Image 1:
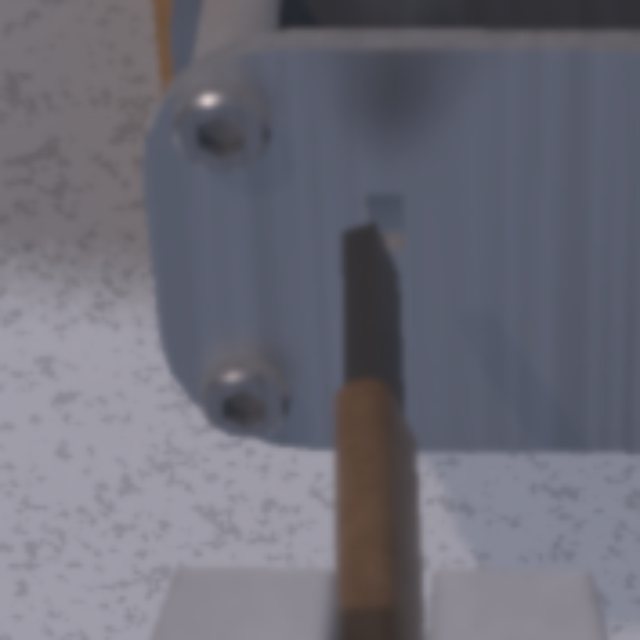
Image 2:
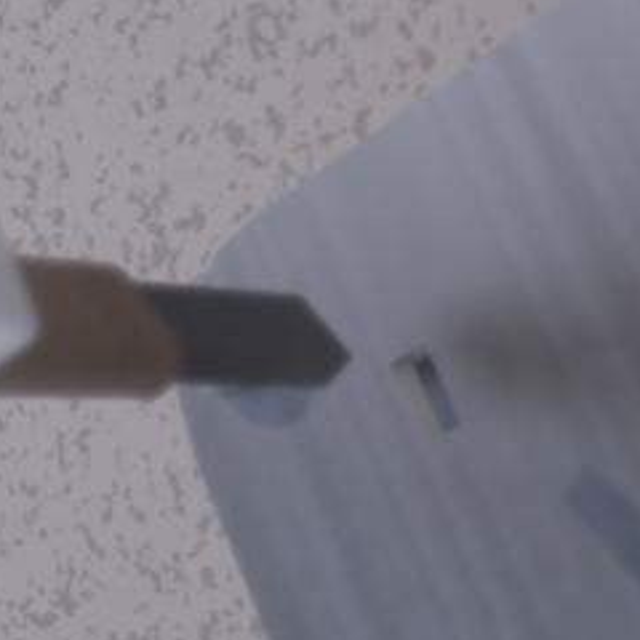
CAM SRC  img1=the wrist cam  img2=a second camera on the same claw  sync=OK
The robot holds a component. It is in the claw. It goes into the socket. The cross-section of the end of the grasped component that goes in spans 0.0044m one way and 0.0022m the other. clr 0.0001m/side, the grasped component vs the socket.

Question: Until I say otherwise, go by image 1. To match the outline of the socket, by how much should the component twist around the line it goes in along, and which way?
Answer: Clockwise, 18°.
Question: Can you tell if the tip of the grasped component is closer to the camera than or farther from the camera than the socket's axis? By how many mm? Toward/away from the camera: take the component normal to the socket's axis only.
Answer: 3.3 mm closer
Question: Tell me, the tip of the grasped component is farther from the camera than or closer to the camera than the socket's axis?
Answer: closer
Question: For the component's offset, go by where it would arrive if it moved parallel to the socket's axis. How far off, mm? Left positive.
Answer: 0.8 mm
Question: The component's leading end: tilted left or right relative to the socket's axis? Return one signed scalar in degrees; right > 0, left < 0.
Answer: -4
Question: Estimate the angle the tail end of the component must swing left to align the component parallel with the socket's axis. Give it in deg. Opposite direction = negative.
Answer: +4
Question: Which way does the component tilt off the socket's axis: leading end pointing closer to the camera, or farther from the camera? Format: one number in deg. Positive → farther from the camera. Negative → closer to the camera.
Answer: +1
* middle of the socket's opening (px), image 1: x=385, y=222
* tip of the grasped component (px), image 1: x=371, y=251
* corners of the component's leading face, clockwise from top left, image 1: x=341, y=229, x=375, y=219, x=399, y=272, x=366, y=282
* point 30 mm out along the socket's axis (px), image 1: x=357, y=562
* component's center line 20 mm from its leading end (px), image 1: x=377, y=478
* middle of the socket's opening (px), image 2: x=425, y=393
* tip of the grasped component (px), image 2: x=315, y=341
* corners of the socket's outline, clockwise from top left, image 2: x=389, y=363, x=424, y=342, x=461, y=424, x=425, y=444
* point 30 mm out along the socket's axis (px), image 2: x=26, y=410
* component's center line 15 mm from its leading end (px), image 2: x=135, y=331
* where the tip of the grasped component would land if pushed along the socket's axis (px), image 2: x=393, y=340
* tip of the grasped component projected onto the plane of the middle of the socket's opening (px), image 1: x=377, y=181
